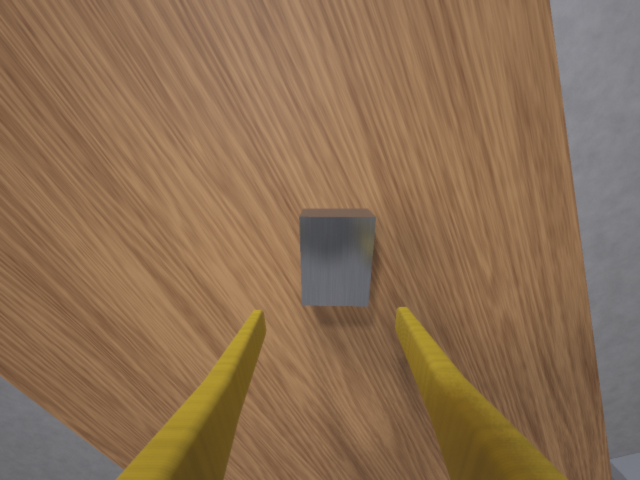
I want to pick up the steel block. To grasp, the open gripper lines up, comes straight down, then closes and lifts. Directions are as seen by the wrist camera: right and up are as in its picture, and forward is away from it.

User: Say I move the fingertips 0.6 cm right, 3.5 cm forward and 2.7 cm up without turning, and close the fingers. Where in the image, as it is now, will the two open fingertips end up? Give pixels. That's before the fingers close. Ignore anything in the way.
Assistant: (286, 262) and (386, 259)

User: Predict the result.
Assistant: It's held firmly, and lifts cleanly.

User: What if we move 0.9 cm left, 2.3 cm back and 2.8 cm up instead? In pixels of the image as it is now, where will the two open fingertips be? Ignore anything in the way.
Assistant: (228, 274) and (392, 269)

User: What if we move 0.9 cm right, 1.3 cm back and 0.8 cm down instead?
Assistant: (277, 349) and (425, 346)
